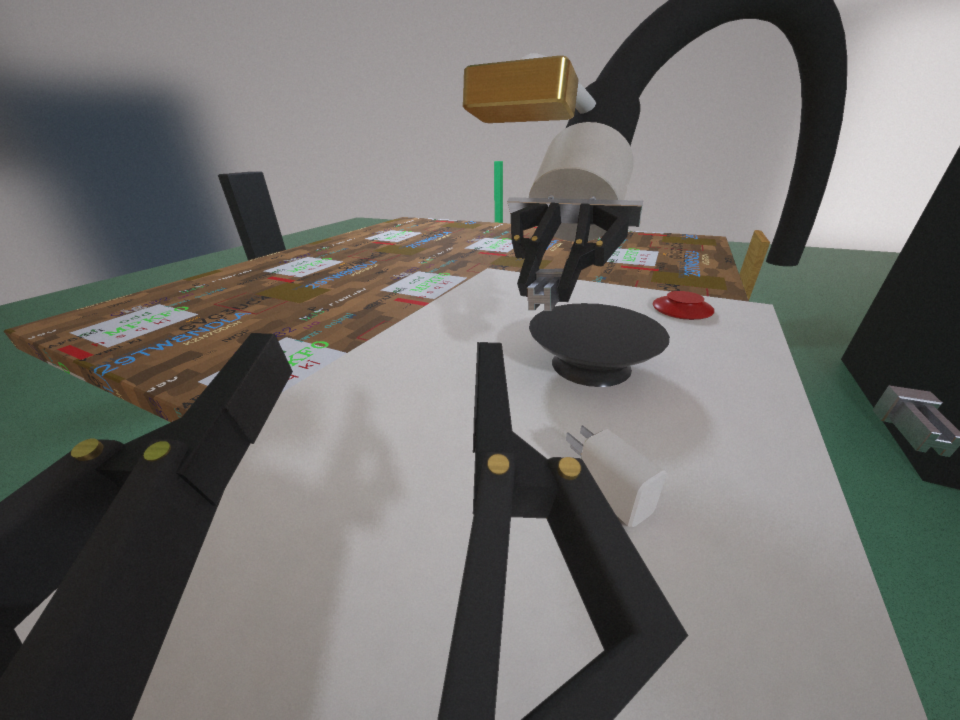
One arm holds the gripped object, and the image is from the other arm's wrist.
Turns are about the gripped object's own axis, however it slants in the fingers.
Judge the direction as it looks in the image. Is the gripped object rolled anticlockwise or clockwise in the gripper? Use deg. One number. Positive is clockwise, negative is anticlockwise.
-6
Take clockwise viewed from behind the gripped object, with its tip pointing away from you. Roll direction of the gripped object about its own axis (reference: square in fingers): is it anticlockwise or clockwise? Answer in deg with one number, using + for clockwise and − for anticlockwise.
6
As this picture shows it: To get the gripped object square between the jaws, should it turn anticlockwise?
no
